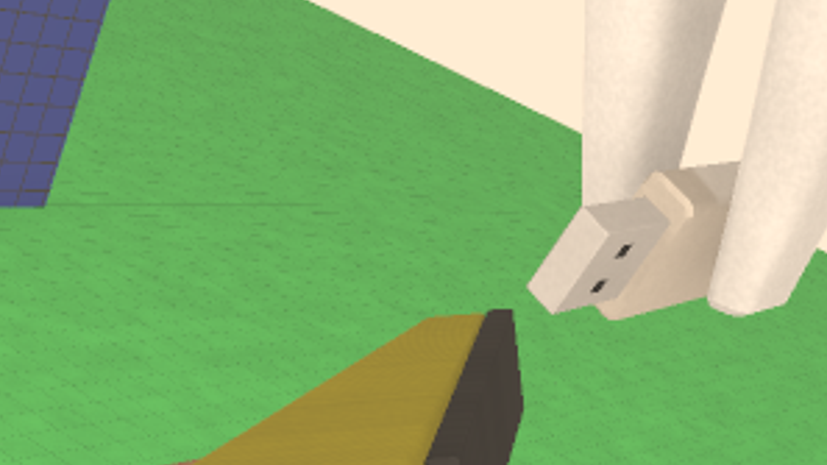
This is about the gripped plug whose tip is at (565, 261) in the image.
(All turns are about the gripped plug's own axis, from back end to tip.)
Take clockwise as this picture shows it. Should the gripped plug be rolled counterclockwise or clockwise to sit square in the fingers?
counterclockwise
